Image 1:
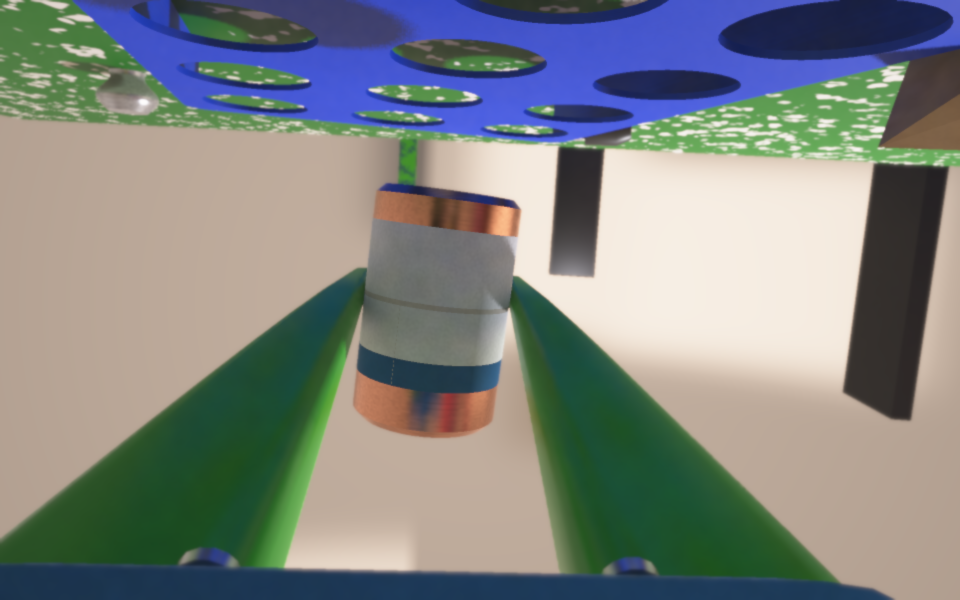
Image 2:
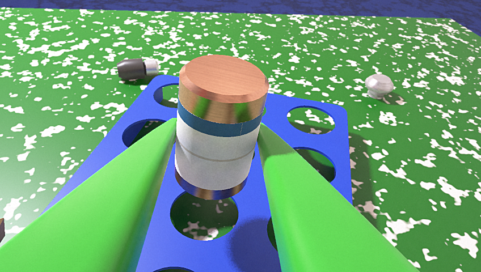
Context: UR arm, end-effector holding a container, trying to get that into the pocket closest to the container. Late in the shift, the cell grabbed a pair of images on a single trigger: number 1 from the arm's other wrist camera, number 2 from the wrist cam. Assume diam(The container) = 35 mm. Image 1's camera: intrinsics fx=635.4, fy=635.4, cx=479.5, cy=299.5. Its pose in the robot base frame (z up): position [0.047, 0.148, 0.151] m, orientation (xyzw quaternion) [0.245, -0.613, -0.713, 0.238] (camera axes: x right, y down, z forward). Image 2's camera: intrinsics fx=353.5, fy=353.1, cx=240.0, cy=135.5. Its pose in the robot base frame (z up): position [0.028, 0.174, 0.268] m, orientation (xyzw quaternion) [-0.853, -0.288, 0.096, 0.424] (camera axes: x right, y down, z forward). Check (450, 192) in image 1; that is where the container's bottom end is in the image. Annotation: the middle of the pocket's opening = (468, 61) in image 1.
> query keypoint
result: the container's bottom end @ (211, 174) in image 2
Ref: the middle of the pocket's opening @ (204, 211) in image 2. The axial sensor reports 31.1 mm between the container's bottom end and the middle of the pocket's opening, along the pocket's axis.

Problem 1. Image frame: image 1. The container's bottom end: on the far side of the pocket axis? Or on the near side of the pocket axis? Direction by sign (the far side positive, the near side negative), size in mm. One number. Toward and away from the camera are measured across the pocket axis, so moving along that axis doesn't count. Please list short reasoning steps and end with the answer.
Image 1: leading end at (450, 192), pocket at (468, 61)
Image 2: leading end at (211, 174), pocket at (204, 211)
Let g be the gap along the axis, d the offset away from image 1's camera, and s the offset to the right in image 1
s ≈ -2.7 mm
In image 1 it looks 29.6 mm out along the axis: 0.97 g + 0.23 d = 29.6
In image 2 it looks 17.3 mm out along the axis: 0.63 g + 0.77 d + 0.01 s = 17.3
Solving: g = 31.2 mm, d = -3.1 mm
=> -3.1

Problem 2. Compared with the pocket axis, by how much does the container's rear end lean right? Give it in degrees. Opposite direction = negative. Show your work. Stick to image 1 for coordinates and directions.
Leading end at (450, 192)
50 mm back along its center line: (425, 394)
If it were straight, that would be at (440, 395)
The difference has a component of 14.6 px left
At about 4.03 px/mm, that's 14.6 / 4.03 = 3.6 mm
Its rear end leans asin(3.6 / 50) = 4° that way, so its leading end points right
=> -4

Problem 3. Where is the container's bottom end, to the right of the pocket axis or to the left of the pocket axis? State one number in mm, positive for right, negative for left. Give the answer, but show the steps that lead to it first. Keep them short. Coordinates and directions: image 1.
Leading end at (450, 192), pocket at (468, 61)
Gap along the axis ≈ 31.1 mm
Pushed straight in, it lands at (457, 57)
Its miss has a component of 11.3 px left
Scale that way ≈ 4.26 px/mm
Offset = 11.3 / 4.26 = 2.7 mm
=> -2.7
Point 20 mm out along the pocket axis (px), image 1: (463, 147)
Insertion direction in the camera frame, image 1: [0.06, -0.99, -0.13]
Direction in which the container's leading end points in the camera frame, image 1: [0.13, -0.98, -0.12]
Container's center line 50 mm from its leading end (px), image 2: (223, 85)
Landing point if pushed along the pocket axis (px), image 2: (209, 215)
